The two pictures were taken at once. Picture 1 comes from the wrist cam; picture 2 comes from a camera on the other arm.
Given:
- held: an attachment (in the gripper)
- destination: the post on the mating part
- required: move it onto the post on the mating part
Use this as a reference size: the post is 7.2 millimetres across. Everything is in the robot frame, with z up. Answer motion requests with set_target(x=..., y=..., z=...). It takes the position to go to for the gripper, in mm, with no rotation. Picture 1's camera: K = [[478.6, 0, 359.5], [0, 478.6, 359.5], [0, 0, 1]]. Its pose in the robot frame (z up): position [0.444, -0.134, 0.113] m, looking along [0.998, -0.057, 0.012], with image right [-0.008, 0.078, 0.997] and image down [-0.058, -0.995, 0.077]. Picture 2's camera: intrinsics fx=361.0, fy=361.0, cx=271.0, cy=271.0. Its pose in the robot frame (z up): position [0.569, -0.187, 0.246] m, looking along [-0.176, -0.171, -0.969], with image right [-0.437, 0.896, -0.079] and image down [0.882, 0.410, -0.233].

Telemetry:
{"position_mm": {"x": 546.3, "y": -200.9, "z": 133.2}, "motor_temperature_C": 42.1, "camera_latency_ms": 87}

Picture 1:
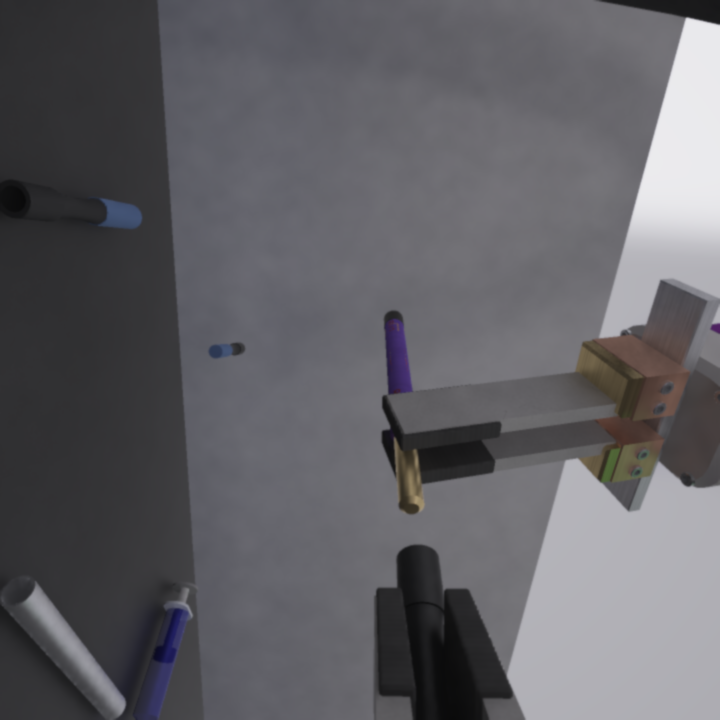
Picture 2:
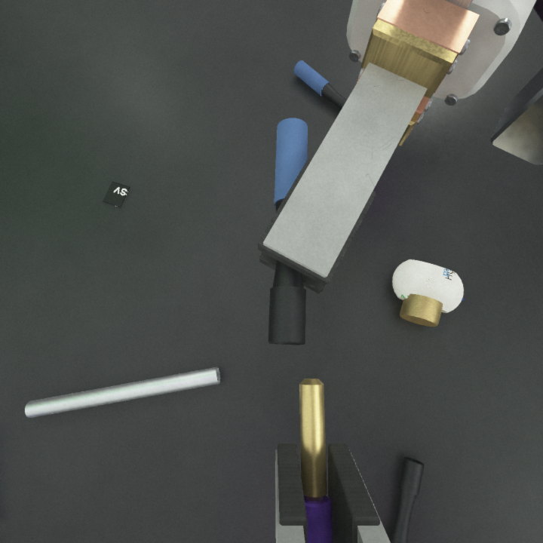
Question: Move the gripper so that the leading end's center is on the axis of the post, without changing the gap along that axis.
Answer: set_target(x=543.1, y=-194.4, z=131.5)
